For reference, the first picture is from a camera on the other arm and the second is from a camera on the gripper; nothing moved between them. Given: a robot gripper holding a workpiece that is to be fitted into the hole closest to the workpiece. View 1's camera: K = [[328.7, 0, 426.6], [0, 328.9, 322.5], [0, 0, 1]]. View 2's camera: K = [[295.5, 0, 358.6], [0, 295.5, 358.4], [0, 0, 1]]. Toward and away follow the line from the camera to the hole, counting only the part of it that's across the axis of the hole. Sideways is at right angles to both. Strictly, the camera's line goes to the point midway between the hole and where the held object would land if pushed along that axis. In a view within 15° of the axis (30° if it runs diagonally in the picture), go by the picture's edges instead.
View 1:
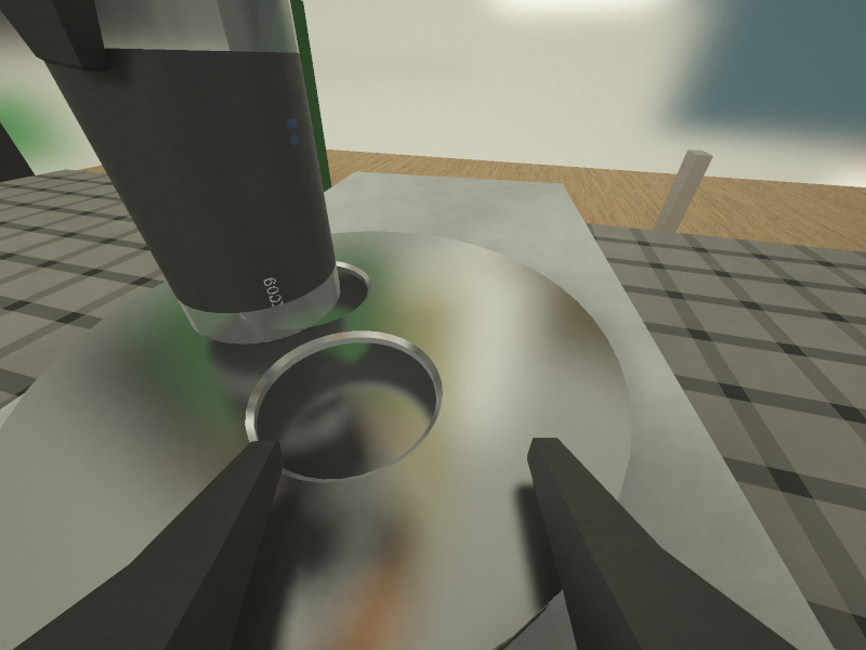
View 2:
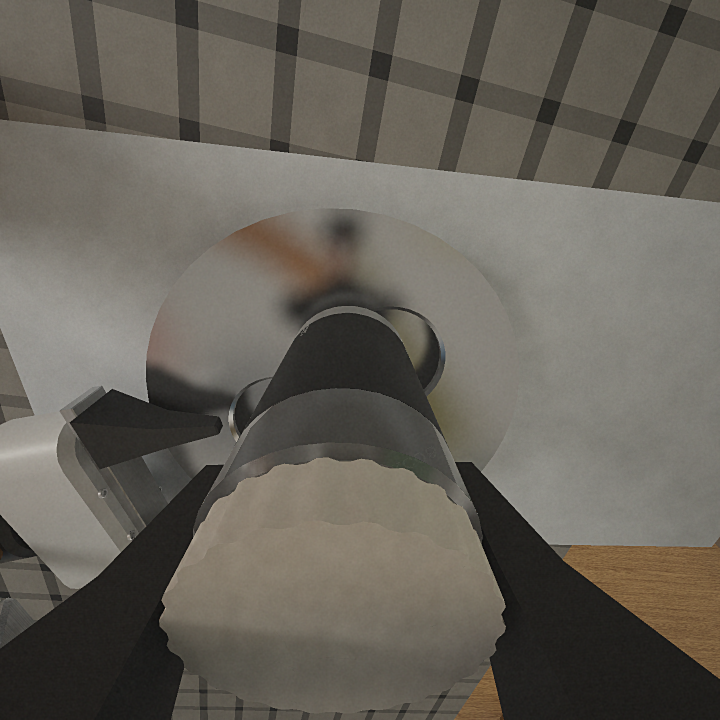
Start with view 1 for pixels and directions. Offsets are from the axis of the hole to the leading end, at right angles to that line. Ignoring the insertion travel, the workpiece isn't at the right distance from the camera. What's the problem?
It's too close to the camera.
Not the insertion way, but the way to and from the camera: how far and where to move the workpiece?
17.0 mm farther from the camera
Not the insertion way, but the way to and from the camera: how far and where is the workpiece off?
17.0 mm too close to the camera
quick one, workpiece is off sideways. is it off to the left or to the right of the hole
to the left
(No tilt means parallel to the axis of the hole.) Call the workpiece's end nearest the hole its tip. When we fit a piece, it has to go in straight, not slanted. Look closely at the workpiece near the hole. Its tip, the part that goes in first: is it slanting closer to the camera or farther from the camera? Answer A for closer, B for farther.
B
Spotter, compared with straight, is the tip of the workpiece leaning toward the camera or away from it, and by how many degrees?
Away from the camera, 2°
